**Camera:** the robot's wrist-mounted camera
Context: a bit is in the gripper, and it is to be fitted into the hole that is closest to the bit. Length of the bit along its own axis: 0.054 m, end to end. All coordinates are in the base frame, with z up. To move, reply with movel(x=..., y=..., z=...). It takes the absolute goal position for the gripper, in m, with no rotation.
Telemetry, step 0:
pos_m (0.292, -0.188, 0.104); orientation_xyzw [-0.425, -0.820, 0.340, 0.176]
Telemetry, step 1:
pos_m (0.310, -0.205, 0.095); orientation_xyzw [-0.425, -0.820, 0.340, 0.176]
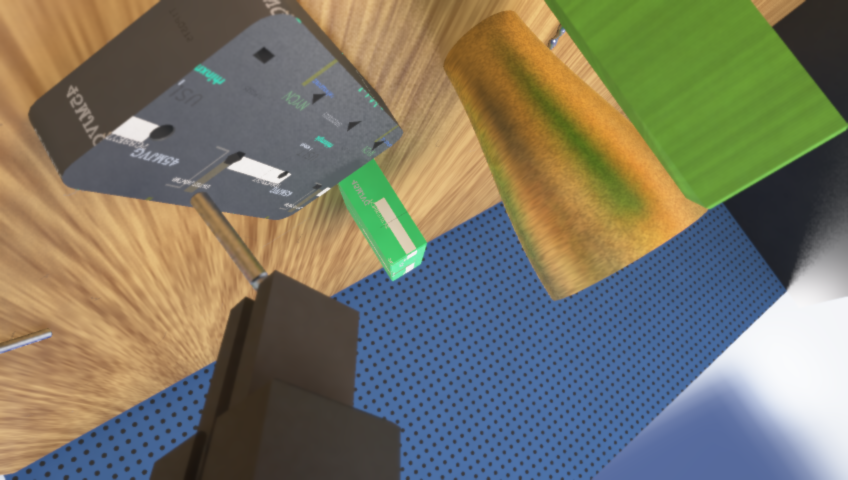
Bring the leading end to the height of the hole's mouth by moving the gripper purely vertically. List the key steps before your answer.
Now at (0.310, -0.205, 0.095)
Move by (0.000, 0.000, -0.017)
x: 0.310 + 0.000 = 0.310
y: -0.205 + 0.000 = -0.205
z: 0.095 - 0.017 = 0.078
Final answer: movel(x=0.310, y=-0.205, z=0.078)
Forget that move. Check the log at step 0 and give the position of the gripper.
(0.292, -0.188, 0.104)
